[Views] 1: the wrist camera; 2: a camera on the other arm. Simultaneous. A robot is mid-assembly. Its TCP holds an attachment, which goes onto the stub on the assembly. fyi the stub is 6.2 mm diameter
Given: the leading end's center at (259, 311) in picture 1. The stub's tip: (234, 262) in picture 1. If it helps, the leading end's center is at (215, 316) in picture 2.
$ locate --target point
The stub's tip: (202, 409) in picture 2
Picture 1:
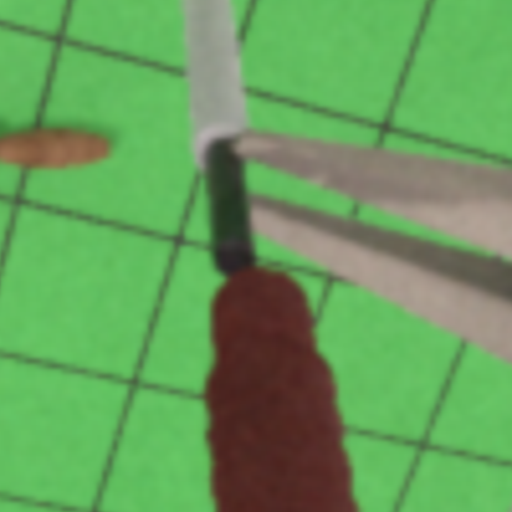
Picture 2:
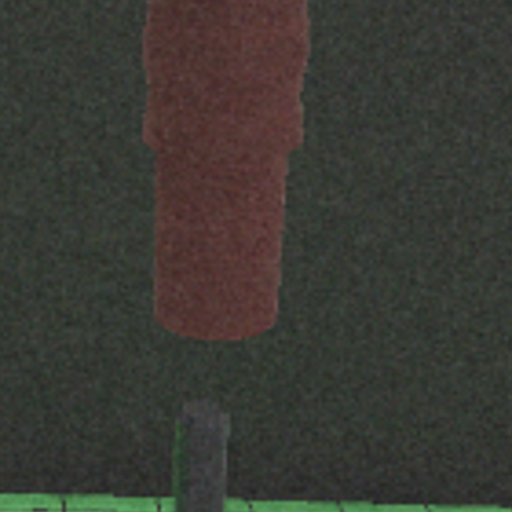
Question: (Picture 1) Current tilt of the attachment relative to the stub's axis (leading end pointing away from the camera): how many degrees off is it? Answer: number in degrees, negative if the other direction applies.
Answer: 0.0
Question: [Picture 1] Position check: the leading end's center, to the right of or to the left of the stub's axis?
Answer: right
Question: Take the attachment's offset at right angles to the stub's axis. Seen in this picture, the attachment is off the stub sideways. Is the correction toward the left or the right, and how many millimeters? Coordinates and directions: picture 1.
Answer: Toward the left, 3 mm
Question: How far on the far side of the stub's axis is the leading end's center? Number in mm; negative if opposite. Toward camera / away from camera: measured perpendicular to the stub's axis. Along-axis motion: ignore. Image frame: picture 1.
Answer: 1
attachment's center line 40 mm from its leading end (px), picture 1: (282, 495)
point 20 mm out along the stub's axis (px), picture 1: (242, 339)
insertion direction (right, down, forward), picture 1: [-0.06, -0.58, 0.82]
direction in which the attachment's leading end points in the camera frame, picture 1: [-0.06, -0.58, 0.82]
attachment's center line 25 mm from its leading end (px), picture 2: (224, 80)
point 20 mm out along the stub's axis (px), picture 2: (207, 244)
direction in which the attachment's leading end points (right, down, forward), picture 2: [0.01, 0.87, 0.50]
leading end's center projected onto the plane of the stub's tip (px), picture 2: (211, 419)
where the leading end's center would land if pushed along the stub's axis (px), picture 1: (253, 263)
